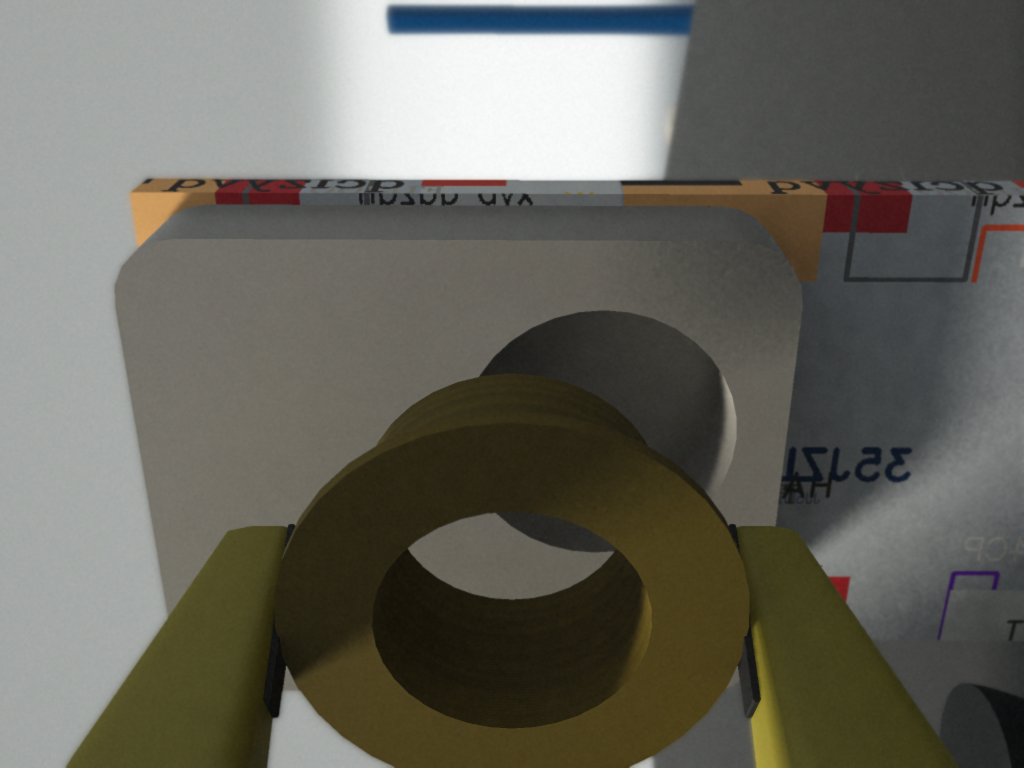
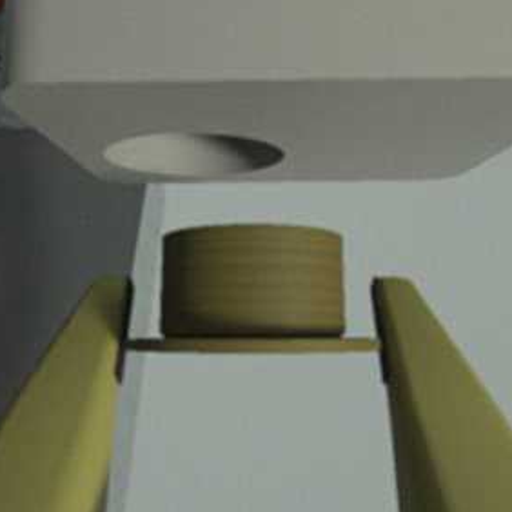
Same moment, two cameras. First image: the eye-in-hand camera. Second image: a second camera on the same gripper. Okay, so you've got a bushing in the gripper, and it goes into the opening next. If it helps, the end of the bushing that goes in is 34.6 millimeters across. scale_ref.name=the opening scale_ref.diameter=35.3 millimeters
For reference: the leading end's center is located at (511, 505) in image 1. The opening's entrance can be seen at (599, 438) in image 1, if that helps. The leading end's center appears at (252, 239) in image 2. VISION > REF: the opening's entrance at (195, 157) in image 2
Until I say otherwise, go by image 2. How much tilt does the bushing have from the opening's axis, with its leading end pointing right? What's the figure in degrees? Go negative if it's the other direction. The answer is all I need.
1

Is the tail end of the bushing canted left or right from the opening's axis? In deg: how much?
Left, 1°

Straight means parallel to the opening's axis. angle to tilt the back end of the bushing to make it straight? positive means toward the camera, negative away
-3°

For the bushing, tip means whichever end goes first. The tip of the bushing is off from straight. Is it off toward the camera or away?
away

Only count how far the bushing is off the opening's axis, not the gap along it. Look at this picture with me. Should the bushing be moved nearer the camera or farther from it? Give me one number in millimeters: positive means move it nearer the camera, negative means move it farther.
-0.7 mm

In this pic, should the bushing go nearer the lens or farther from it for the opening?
Farther
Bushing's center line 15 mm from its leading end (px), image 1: (511, 589)
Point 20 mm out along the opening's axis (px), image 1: (610, 522)
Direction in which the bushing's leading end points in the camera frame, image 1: [0.00, -0.48, 0.88]
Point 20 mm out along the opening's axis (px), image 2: (195, 258)
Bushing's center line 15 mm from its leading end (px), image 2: (252, 318)
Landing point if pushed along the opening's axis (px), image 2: (251, 156)
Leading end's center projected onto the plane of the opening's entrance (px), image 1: (513, 438)
